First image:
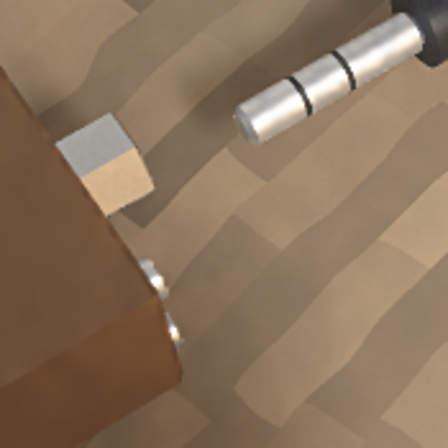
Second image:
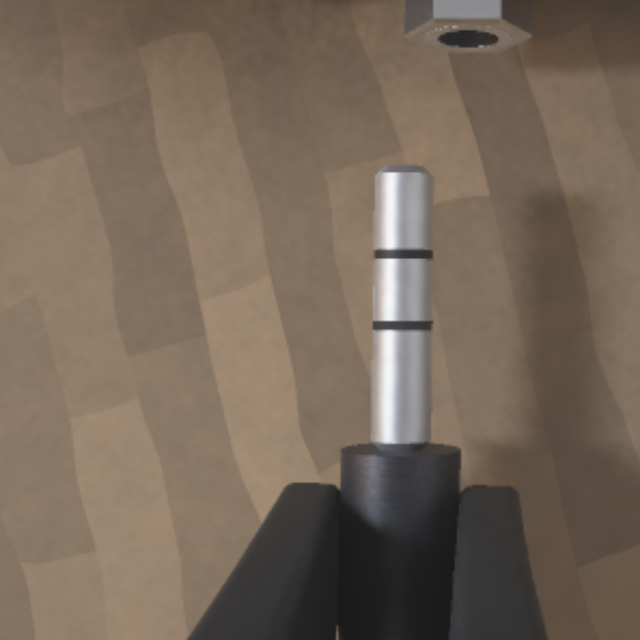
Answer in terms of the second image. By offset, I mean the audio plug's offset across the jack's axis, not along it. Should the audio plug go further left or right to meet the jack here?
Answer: right

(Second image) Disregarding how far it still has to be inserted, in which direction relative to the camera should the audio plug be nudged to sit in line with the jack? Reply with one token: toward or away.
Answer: away
